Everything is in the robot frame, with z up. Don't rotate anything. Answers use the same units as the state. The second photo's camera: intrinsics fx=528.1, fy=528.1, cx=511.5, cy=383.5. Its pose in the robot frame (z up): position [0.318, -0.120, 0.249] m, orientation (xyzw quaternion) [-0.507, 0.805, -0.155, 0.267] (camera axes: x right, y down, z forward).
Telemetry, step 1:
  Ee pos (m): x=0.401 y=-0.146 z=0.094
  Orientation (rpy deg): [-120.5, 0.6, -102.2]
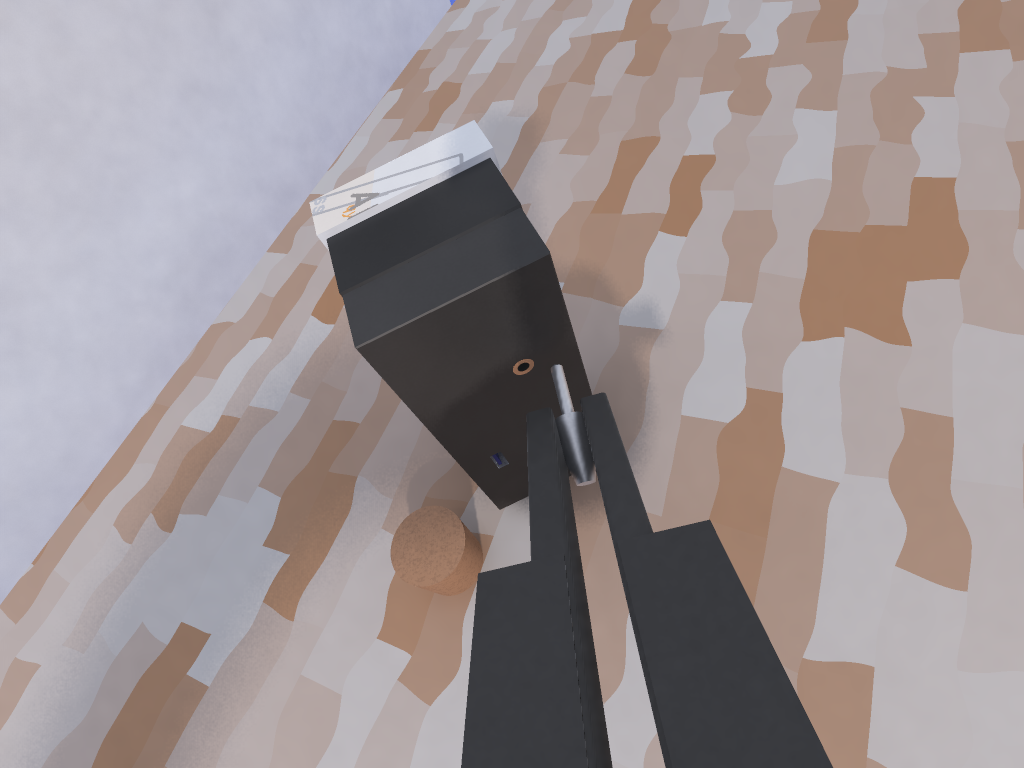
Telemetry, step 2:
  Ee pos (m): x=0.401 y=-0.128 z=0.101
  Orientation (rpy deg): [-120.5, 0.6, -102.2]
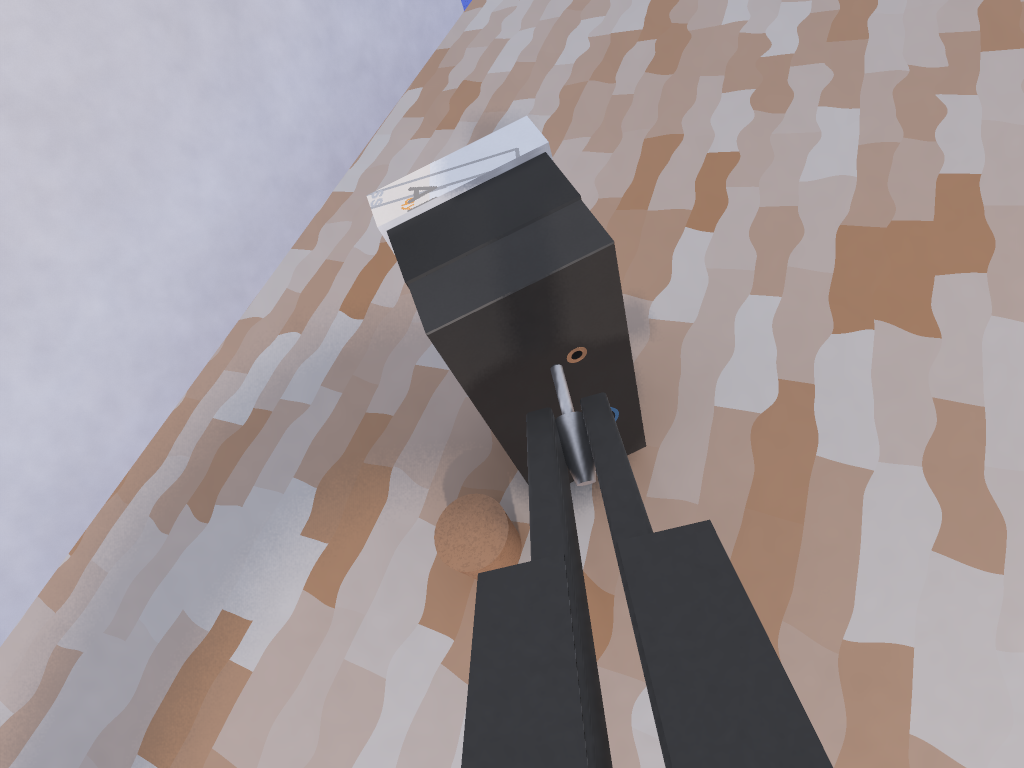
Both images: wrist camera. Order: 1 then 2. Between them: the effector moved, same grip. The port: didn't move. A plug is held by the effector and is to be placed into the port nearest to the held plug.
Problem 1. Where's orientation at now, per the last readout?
[-120.5, 0.6, -102.2]
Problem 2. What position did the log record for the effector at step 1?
x=0.401 y=-0.146 z=0.094
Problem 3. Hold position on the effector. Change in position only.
x=0.000 y=0.000 z=0.000
